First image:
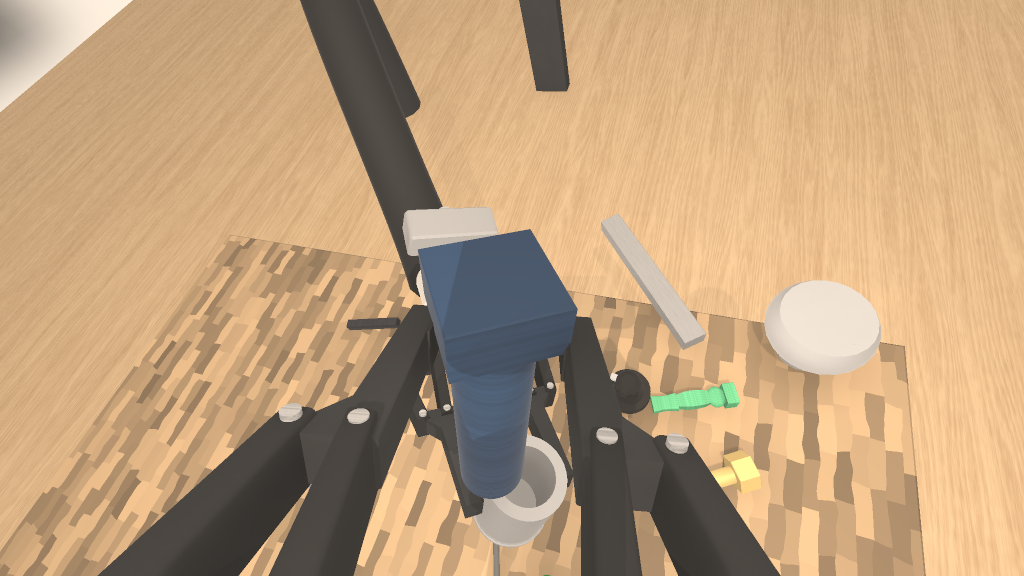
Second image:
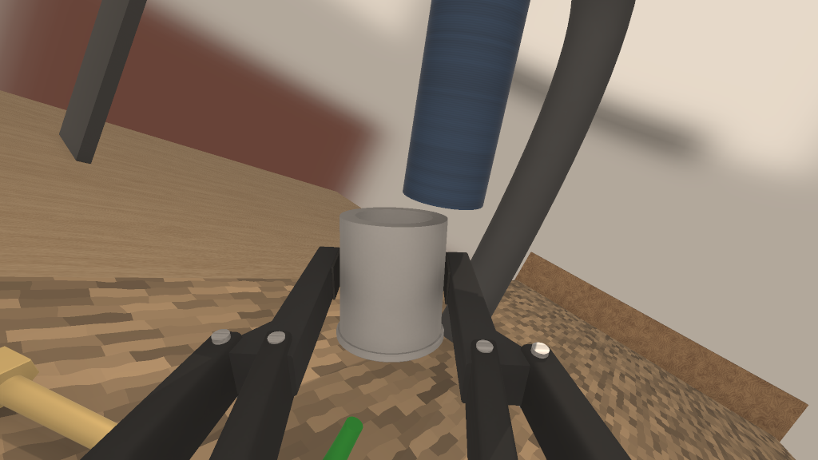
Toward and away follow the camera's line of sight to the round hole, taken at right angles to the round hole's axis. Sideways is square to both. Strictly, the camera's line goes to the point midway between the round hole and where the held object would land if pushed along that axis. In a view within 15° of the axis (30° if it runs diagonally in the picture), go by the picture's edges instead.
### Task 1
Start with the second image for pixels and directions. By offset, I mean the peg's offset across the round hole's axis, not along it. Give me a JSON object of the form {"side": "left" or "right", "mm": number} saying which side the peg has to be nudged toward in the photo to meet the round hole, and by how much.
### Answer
{"side": "left", "mm": 19.1}
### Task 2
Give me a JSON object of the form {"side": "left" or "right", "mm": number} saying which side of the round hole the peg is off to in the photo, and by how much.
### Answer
{"side": "right", "mm": 19.1}
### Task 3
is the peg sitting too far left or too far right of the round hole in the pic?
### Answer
too far right
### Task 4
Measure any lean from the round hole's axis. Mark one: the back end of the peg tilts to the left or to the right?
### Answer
right
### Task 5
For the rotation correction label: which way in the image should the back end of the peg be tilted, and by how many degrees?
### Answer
Left, 7°
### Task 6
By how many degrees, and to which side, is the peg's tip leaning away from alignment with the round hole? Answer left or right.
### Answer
7 degrees, left
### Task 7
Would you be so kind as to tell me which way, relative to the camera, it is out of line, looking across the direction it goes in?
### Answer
Toward the camera
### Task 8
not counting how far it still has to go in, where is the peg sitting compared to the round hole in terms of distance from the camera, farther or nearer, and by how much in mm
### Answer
nearer, 6.1 mm
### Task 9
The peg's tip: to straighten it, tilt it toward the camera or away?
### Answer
Toward, by 6°.
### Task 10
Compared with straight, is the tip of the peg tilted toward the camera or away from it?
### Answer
The tip is tilted 6° away from the camera.
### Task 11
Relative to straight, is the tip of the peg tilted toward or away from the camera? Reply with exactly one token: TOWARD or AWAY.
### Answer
AWAY
